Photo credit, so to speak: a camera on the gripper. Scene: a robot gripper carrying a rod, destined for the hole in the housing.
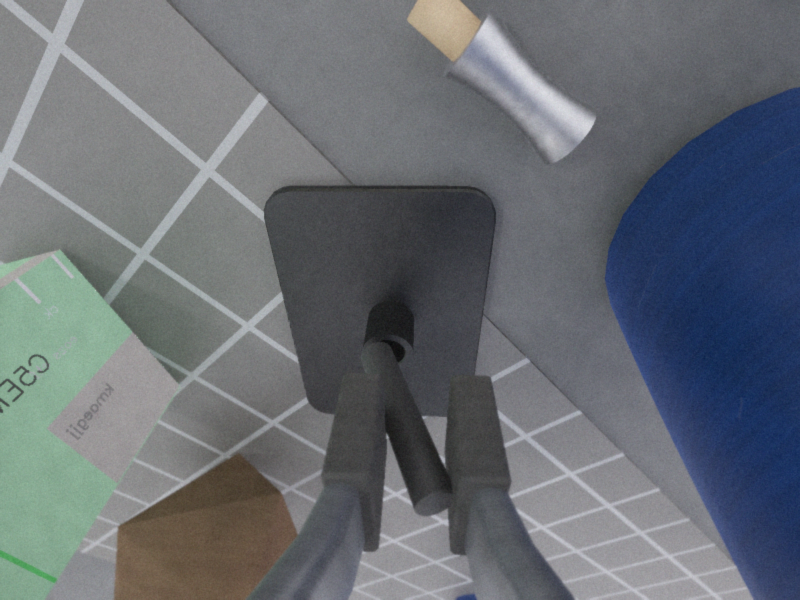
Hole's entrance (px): (387, 353)
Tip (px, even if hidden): (375, 352)
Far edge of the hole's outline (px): (386, 365)
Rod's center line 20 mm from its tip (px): (407, 433)
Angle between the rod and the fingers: 21.2 degrees
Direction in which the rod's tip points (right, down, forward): [-0.32, -0.58, 0.75]
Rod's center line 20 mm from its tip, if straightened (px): (364, 437)
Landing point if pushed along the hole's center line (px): (376, 345)
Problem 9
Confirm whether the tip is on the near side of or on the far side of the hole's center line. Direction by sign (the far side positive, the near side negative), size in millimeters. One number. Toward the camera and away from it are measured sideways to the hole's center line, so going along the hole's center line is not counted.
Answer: -2.0
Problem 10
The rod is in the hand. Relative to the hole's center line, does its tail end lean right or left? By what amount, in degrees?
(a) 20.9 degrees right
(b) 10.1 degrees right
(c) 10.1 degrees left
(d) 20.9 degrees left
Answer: a
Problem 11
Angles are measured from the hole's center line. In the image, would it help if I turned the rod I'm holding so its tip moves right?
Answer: Yes
